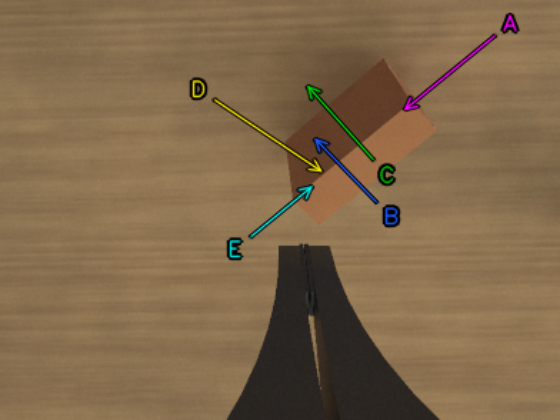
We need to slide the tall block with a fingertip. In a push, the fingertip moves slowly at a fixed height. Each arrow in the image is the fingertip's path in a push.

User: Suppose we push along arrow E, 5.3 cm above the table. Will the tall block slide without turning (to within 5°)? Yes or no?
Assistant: Yes
